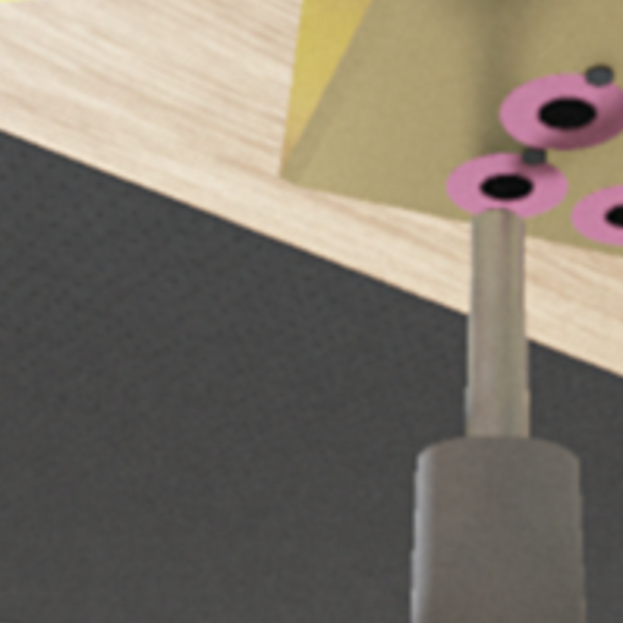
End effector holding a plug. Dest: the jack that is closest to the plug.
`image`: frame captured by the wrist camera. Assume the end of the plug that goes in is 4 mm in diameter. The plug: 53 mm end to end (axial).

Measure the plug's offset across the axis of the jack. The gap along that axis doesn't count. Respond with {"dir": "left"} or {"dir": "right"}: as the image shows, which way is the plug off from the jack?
{"dir": "left"}
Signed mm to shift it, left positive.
-1 mm
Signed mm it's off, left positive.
1 mm
